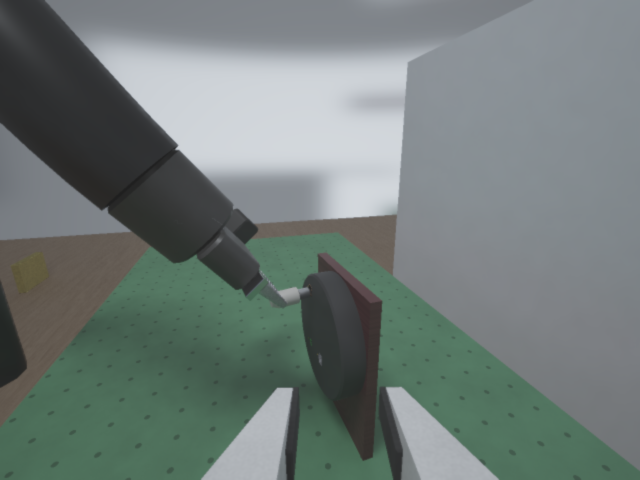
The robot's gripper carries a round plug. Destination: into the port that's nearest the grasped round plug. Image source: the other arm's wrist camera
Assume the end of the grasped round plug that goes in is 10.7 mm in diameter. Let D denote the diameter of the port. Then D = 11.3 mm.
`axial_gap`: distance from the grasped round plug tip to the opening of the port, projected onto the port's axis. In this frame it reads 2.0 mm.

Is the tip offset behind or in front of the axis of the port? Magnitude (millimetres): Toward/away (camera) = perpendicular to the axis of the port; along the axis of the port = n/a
Can't tell exactly from this view: somewhere between 18.0 mm in front and 1.0 mm in front. A closer look or another angle would help.
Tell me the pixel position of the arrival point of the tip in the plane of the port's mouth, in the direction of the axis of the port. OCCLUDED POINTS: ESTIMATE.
(311, 291)
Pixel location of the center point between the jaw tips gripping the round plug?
(281, 300)
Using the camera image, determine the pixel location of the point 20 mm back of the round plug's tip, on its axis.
(291, 296)
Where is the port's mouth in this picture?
(310, 290)
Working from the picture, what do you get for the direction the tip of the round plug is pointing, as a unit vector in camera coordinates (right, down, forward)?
[0.91, -0.17, 0.39]
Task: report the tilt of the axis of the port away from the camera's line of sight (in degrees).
74 deg
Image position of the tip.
(309, 292)
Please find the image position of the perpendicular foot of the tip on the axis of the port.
(308, 290)
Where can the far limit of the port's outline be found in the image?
(308, 290)
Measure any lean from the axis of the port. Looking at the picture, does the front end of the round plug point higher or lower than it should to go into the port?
higher
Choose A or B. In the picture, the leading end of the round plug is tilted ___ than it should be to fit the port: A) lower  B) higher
B
